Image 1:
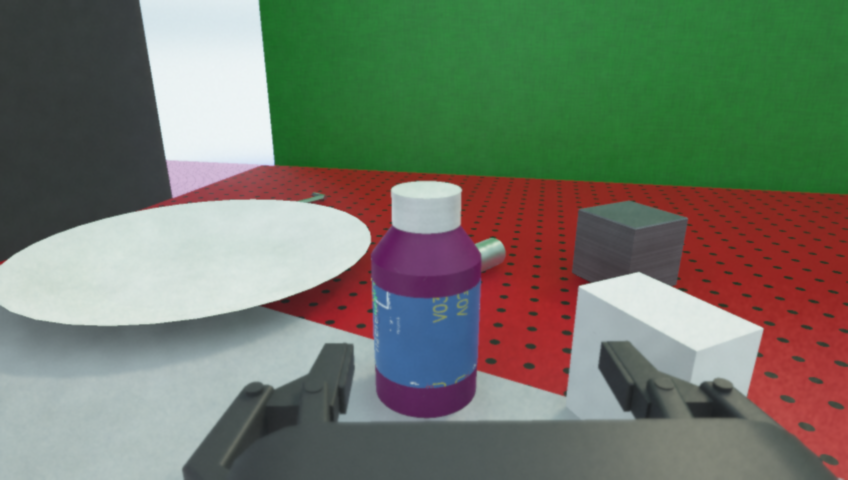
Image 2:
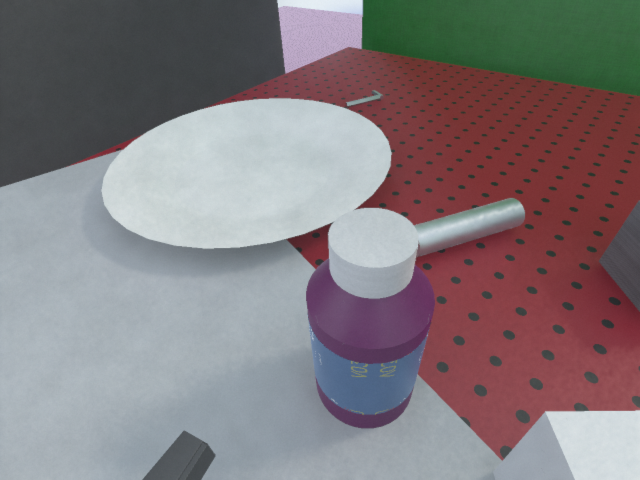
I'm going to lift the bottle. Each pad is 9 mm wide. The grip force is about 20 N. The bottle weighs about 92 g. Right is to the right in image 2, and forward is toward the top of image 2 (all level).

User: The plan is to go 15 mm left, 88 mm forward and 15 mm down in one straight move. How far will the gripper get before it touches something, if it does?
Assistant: About 62 mm
